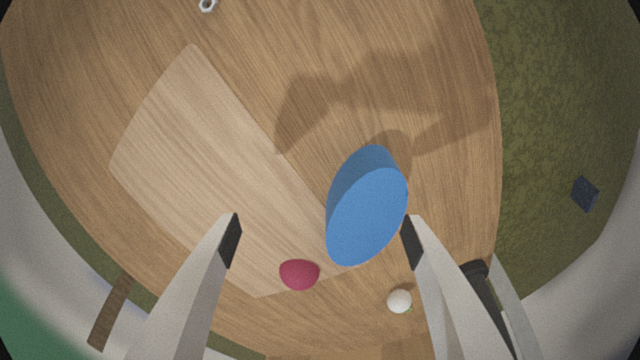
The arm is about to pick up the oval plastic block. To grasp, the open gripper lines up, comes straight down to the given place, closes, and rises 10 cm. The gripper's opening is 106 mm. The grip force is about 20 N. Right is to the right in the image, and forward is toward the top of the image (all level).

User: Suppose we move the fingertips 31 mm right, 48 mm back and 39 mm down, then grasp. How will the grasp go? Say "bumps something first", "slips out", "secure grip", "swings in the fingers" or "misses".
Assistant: secure grip
